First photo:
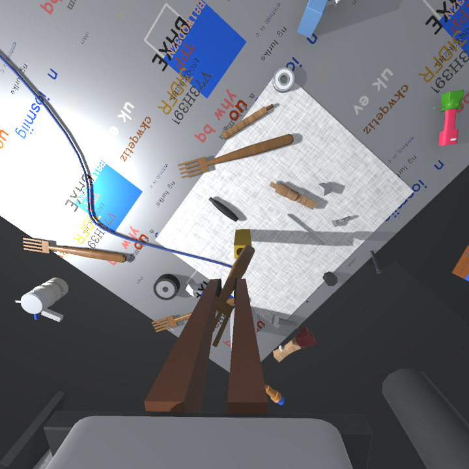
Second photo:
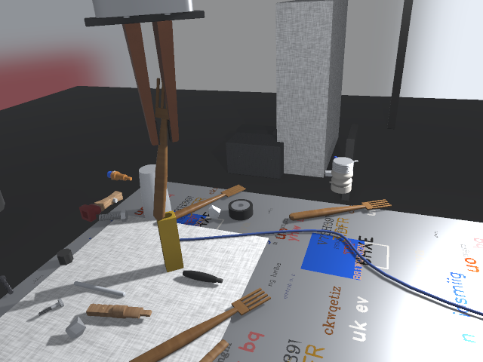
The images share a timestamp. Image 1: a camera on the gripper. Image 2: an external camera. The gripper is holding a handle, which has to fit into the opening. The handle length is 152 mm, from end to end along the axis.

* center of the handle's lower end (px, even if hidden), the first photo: (250, 248)
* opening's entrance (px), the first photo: (242, 252)
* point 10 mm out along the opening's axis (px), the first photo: (242, 255)
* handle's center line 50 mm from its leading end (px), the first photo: (240, 265)
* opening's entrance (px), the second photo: (165, 215)
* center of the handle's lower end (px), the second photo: (158, 218)
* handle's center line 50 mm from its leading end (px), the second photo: (161, 177)
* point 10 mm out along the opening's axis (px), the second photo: (164, 208)
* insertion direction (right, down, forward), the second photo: [0.05, 0.89, 0.45]
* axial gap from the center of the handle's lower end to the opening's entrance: 0.9 mm
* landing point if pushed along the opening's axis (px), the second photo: (158, 219)
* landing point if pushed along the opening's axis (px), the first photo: (250, 248)

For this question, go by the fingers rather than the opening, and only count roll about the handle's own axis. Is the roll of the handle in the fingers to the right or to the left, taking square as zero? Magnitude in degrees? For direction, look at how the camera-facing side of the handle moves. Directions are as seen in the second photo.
left, 31 degrees

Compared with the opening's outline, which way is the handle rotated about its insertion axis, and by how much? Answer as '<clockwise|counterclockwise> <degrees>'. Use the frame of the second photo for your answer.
clockwise 31

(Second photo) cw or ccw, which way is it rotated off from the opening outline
cw

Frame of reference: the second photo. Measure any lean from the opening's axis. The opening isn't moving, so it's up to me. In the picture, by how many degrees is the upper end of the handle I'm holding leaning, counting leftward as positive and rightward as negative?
-11°

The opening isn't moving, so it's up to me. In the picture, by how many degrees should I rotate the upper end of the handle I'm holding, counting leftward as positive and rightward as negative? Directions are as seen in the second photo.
11°

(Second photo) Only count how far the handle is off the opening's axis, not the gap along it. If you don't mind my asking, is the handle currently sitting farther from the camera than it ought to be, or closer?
closer

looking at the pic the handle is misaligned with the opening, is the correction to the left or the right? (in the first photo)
to the left

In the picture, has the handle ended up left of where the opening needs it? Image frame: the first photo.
No
